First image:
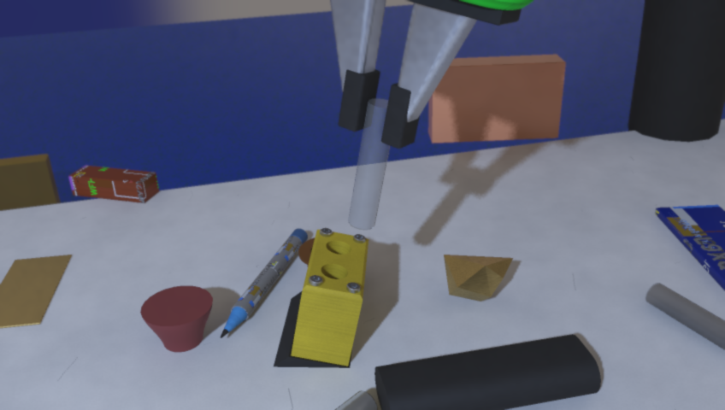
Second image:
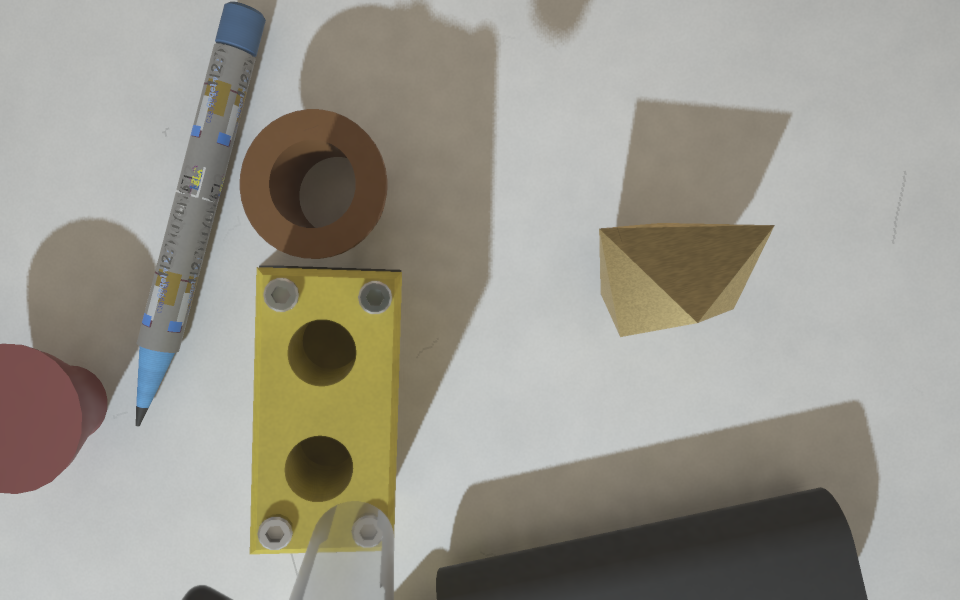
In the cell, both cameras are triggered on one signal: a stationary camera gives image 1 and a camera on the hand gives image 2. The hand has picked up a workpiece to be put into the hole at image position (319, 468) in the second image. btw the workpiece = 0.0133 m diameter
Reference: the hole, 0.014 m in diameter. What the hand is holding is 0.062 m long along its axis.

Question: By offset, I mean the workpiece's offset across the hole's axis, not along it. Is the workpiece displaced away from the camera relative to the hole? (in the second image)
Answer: Yes

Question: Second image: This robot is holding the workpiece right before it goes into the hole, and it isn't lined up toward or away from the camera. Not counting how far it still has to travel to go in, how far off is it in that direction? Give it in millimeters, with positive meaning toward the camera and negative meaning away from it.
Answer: -1.5 mm

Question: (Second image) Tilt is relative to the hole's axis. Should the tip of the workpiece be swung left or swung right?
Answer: It should be swung left.

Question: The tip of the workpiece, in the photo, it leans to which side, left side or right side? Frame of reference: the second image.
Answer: right

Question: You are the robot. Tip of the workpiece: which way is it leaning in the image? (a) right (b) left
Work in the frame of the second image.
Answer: a

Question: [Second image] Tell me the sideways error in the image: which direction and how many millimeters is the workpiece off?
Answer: Right, 8.7 mm

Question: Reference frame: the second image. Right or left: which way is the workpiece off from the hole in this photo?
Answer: It's off to the right.
